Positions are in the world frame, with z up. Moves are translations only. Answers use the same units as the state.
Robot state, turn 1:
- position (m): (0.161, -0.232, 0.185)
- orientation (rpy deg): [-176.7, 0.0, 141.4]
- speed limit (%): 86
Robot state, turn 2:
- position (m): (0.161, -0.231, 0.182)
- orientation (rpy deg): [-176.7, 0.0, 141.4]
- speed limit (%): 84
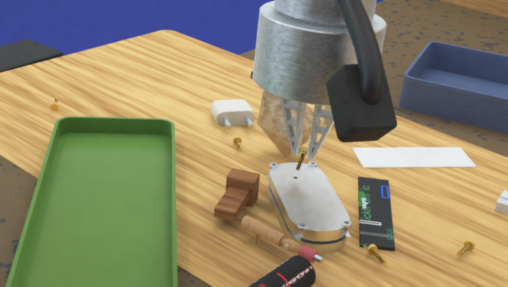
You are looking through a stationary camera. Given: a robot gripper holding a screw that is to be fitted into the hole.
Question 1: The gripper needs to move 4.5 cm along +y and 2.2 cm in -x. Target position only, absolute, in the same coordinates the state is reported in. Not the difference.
(0.139, -0.186, 0.182)
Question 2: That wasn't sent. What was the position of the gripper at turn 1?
(0.161, -0.232, 0.185)
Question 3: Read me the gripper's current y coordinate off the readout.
-0.231 m
